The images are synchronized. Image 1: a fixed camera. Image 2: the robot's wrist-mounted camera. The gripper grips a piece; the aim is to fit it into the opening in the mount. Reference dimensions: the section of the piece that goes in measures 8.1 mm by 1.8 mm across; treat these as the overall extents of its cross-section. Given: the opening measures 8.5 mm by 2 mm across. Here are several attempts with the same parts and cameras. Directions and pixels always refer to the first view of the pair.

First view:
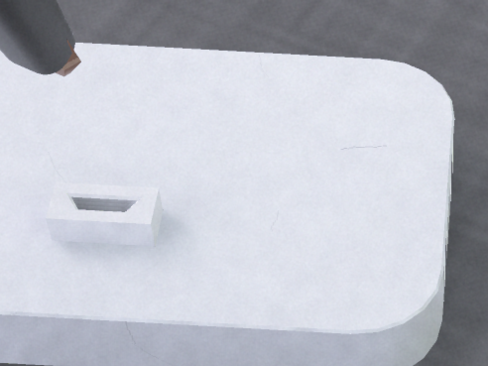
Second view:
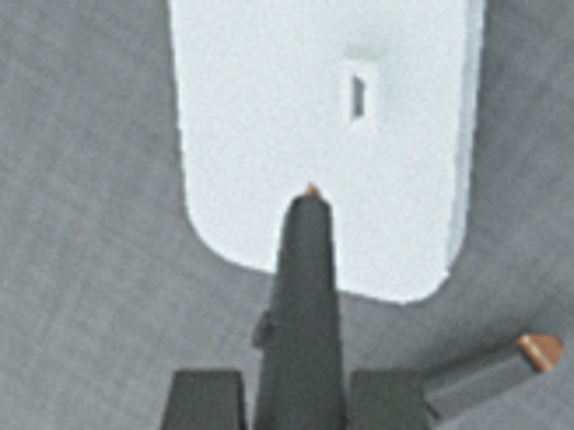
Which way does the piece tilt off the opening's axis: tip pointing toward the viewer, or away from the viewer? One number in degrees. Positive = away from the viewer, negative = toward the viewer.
18
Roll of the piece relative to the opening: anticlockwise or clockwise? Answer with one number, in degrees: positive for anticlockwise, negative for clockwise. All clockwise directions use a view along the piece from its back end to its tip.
-23
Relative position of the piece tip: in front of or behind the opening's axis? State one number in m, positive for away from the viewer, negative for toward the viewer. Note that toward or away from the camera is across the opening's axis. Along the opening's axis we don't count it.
-0.0007
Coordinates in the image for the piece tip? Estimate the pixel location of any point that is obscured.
(57, 70)
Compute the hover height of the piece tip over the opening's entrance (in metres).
0.0236

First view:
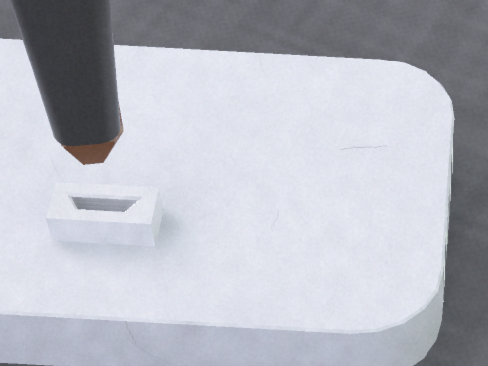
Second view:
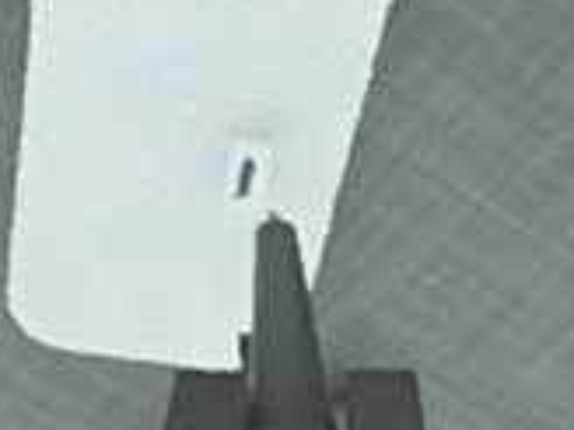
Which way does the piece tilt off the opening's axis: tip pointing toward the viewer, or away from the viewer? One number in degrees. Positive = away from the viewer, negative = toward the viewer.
2
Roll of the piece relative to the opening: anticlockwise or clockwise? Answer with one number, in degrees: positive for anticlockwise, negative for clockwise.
14
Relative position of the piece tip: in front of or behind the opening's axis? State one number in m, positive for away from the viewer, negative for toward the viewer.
-0.0041
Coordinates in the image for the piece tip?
(93, 161)
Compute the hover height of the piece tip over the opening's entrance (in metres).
0.0117

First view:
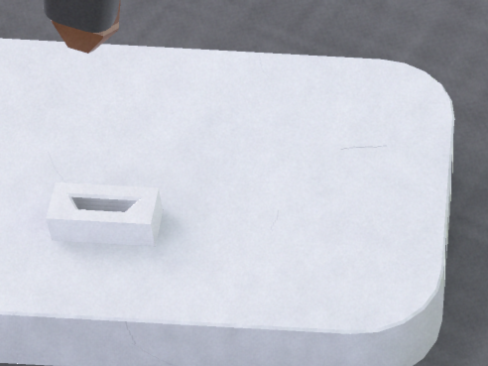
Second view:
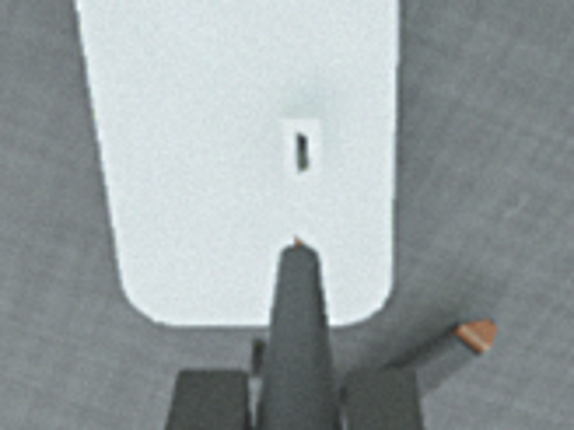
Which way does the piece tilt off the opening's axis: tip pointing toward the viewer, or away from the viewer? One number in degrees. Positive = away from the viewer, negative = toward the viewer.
6
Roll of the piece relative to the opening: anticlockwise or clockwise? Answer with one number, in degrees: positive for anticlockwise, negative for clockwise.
-7
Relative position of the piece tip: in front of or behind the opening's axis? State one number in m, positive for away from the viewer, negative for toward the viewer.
-0.0007
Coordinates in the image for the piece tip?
(79, 48)
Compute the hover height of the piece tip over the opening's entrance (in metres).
0.0262
